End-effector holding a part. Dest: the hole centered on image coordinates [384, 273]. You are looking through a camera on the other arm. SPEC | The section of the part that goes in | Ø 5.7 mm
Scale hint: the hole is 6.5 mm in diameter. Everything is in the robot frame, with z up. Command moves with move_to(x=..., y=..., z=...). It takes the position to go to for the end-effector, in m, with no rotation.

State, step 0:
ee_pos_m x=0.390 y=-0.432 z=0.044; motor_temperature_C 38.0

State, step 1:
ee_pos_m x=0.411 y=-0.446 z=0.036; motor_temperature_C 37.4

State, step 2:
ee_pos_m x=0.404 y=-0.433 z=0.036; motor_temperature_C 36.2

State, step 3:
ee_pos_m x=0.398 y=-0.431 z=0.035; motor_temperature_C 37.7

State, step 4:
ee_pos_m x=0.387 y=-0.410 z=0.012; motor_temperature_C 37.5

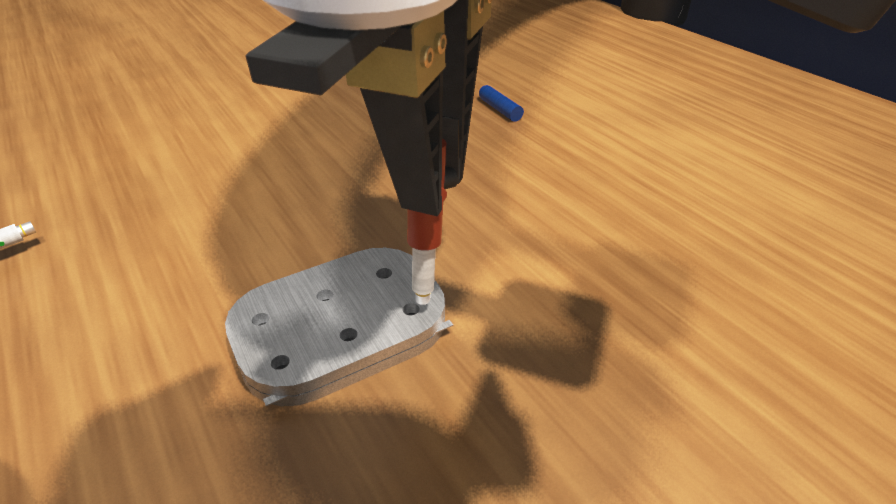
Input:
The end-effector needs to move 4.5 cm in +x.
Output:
move_to(x=0.432, y=-0.410, z=0.012)
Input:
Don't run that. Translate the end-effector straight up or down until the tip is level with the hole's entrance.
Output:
move_to(x=0.387, y=-0.410, z=0.007)
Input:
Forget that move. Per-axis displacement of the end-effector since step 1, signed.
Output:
x=-0.024 y=0.036 z=-0.024
